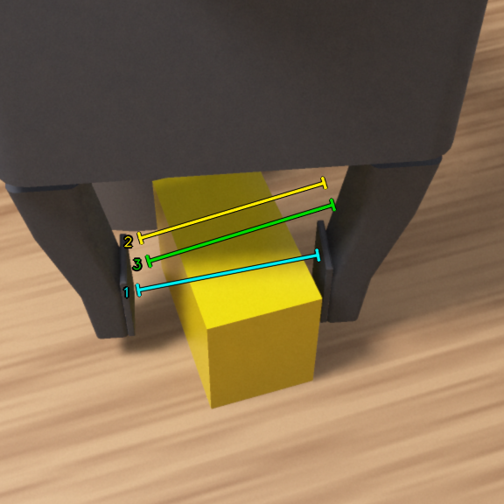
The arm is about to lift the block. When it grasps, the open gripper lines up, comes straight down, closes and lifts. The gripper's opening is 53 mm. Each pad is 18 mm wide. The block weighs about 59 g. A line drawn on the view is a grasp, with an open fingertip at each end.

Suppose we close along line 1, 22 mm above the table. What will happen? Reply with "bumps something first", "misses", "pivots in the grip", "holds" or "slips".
holds
